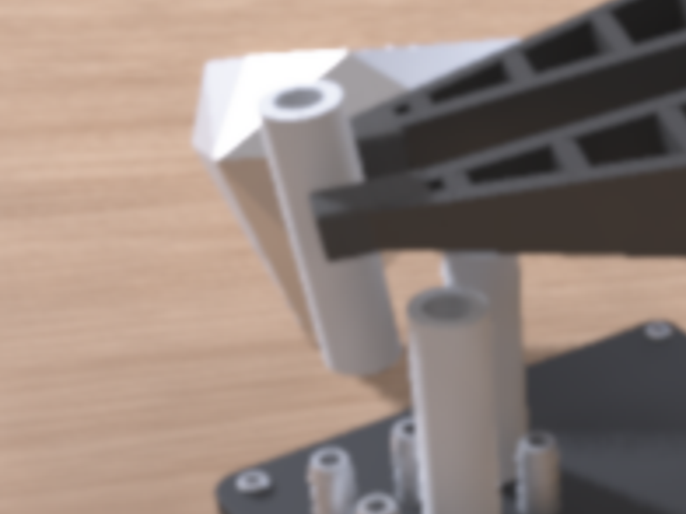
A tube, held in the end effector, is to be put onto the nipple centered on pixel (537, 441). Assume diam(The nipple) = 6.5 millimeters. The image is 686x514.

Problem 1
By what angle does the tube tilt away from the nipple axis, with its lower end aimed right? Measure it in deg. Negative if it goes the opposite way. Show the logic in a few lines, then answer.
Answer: Lower end at (364, 355)
30 mm back along its center line: (318, 176)
If it were straight, that would be at (344, 172)
The difference has a component of 26.7 px left
At about 7.68 px/mm, that's 26.7 / 7.68 = 3.5 mm
Its top leans asin(3.5 / 30) = 7° that way, so its lower end points right
So: 7
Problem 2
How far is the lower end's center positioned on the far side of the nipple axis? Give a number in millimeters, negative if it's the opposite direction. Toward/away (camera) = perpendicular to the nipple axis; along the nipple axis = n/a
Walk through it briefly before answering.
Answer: Lower end at (364, 355), nipple at (537, 441)
Gap along the axis ≈ 12.0 mm
Pushed straight on, it lands at (371, 421)
Its miss has a component of 30.1 px away from the camera
Scale that way ≈ 3.85 px/mm
Offset = 30.1 / 3.85 = 7.8 mm
So: 7.8
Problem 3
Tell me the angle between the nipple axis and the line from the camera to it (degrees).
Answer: 54 deg
